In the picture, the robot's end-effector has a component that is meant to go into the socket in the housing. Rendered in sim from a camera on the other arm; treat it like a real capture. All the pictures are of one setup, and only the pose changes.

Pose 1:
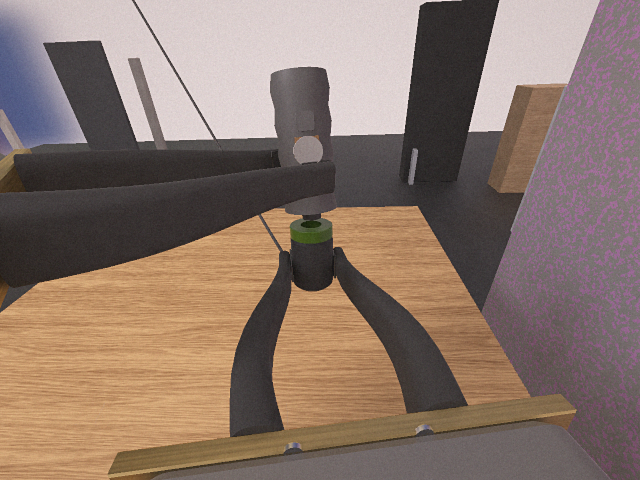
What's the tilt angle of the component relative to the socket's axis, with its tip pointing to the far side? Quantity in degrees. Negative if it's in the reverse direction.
-5
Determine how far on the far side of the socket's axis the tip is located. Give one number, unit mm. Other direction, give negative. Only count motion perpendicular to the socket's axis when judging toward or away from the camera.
-2

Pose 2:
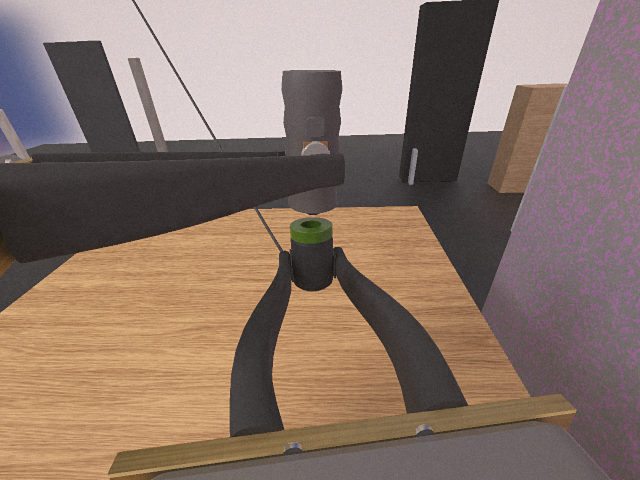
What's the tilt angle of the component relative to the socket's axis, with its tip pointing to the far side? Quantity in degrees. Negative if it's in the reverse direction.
8
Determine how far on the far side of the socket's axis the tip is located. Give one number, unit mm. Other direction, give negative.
8

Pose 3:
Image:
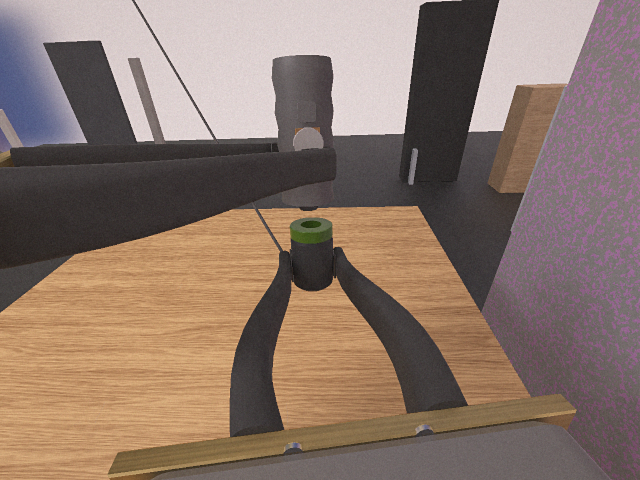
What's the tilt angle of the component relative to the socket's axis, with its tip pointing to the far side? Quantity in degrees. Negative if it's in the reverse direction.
0
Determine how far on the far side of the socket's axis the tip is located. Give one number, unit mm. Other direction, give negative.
1

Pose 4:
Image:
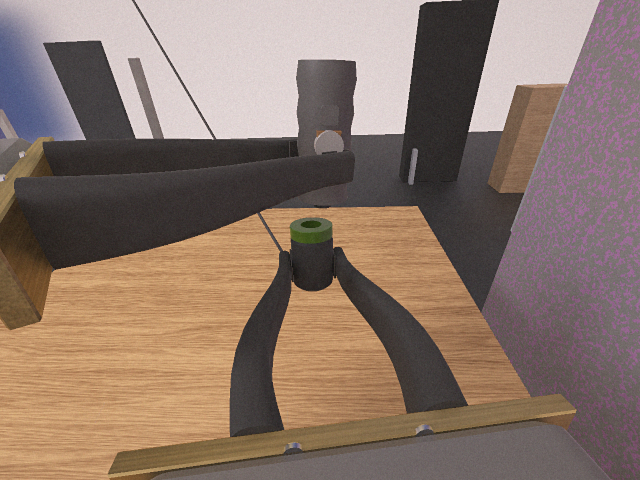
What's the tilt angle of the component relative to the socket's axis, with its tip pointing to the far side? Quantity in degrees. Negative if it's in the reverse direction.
4
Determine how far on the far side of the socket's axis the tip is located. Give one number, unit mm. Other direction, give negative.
8

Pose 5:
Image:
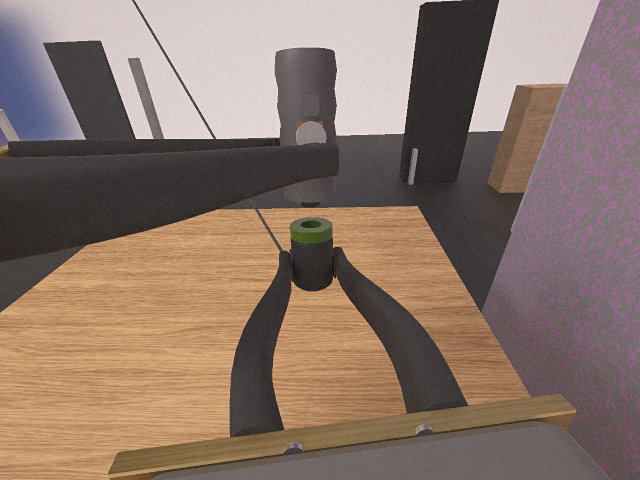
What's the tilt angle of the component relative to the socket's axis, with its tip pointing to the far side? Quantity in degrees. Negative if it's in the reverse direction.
0
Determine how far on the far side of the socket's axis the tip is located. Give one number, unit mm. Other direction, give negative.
0

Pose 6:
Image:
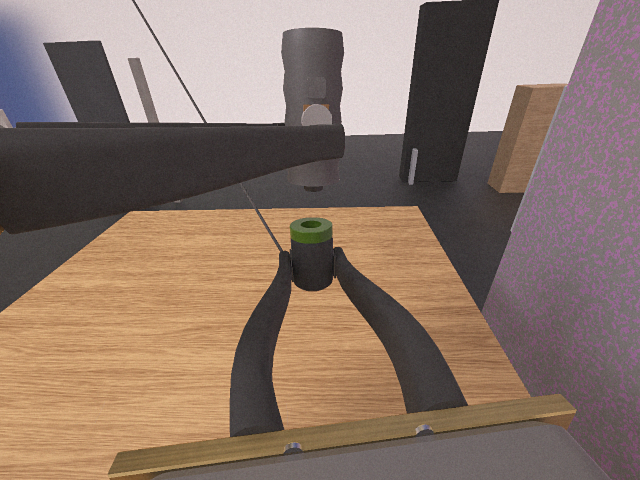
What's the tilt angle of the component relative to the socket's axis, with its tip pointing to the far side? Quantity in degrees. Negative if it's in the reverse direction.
2
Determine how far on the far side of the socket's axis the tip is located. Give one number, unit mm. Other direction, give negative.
5

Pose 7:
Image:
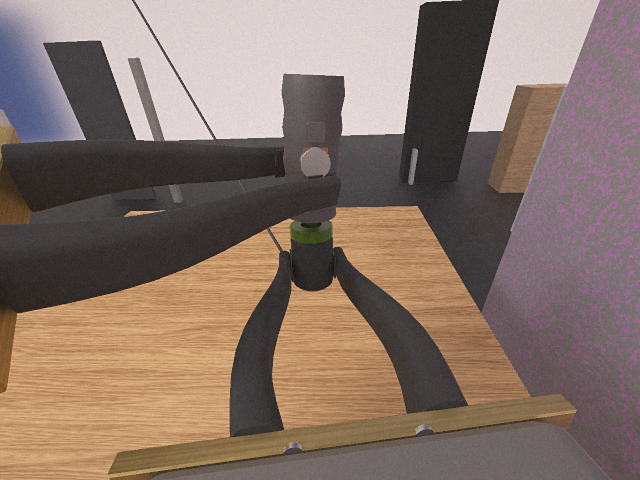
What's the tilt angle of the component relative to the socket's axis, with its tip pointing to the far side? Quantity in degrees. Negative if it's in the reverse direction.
5
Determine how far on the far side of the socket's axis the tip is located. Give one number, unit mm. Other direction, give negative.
-2

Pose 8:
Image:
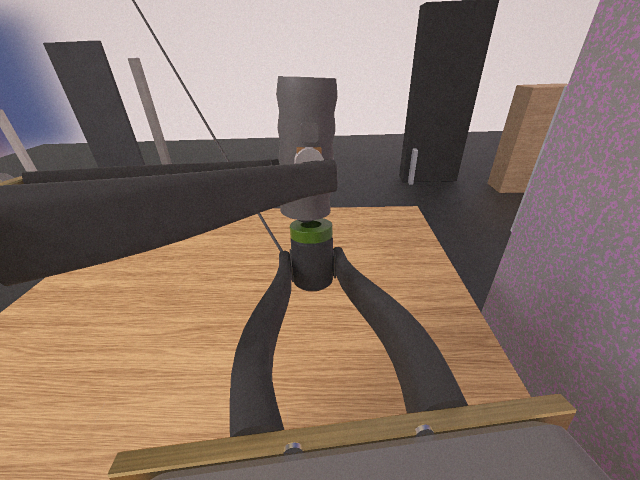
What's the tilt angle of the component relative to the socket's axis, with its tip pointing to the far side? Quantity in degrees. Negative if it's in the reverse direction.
5
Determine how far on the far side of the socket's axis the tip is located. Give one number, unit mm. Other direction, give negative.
4
